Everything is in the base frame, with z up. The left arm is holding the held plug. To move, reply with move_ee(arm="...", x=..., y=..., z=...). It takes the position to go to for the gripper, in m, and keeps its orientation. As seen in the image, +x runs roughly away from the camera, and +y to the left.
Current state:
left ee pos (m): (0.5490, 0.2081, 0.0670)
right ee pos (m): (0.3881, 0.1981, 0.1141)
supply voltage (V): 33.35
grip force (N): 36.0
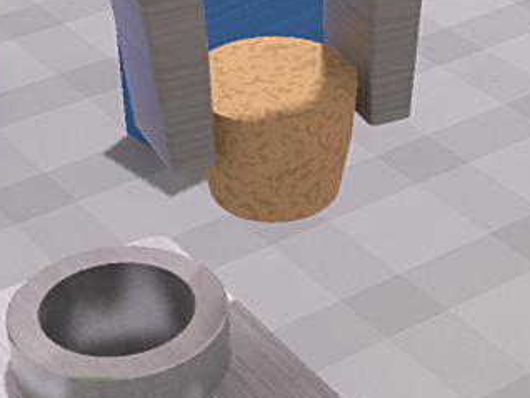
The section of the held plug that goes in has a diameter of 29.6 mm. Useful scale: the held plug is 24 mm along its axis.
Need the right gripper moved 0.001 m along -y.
move_ee(arm="right", x=0.3881, y=0.1971, z=0.1141)
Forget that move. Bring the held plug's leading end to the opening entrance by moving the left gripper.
move_ee(arm="left", x=0.5314, y=0.2382, z=0.0502)
